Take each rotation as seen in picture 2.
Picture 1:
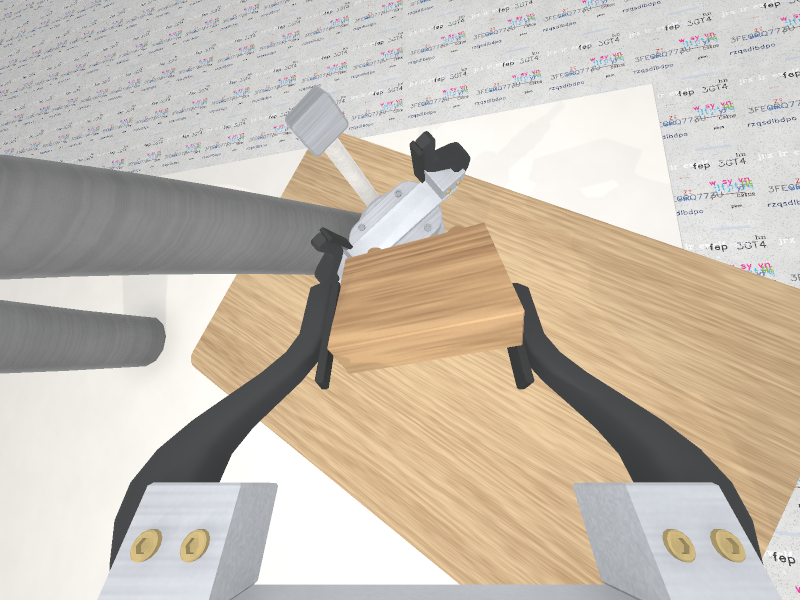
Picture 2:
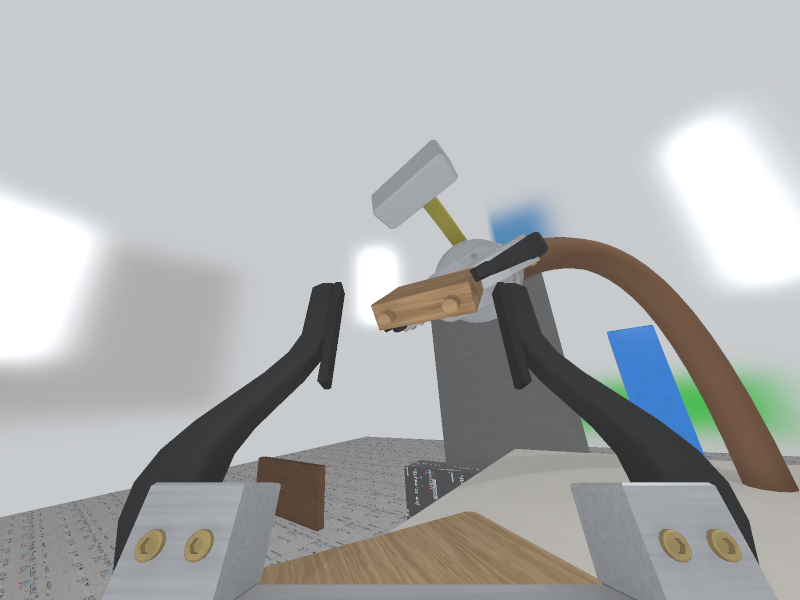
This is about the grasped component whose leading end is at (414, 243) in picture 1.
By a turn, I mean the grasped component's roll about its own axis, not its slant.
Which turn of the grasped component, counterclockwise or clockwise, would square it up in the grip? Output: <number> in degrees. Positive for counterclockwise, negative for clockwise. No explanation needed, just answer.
+17
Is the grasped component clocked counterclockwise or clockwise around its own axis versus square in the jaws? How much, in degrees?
clockwise, 17 degrees
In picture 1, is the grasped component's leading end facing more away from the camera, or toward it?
away
